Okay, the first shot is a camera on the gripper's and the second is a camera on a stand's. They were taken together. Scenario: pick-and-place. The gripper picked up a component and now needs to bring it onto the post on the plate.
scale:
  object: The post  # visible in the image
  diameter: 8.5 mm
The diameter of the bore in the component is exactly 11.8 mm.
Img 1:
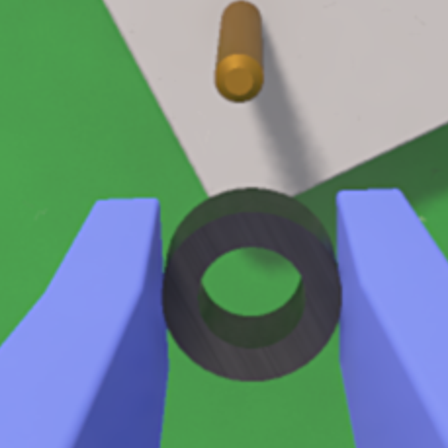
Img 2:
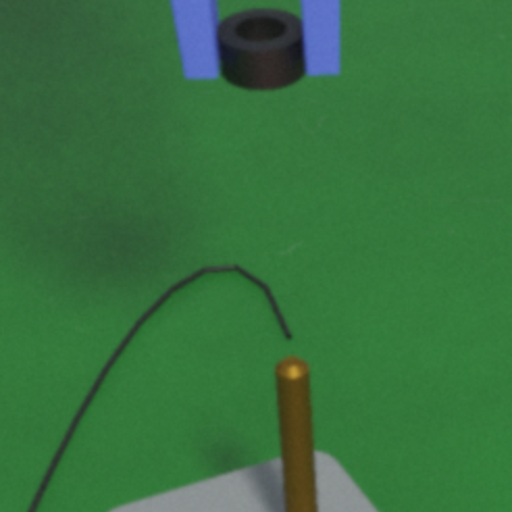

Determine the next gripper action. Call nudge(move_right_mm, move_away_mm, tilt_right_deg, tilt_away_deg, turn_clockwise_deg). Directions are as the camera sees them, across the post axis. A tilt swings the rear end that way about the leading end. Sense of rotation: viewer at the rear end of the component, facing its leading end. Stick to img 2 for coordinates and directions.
nudge(1.7, -5.1, 1, 2, 0)
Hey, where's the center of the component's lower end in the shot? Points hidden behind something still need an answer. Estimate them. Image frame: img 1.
(250, 268)
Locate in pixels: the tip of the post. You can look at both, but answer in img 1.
(238, 81)
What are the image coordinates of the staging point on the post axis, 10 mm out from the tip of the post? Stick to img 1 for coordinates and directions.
(238, 94)
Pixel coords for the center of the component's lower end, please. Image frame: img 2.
(264, 69)
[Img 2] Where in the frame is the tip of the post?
(291, 361)
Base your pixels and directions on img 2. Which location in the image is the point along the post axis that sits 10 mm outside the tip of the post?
(289, 327)
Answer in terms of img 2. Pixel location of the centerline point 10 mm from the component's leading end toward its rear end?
(260, 30)
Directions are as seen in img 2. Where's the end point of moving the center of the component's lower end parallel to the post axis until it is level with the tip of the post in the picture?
(283, 350)
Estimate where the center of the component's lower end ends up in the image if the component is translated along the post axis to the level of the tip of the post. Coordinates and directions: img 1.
(251, 110)
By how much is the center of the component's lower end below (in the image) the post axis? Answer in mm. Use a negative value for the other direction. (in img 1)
4.9
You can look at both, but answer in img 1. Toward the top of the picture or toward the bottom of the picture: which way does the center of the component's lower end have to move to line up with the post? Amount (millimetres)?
4.9 mm up
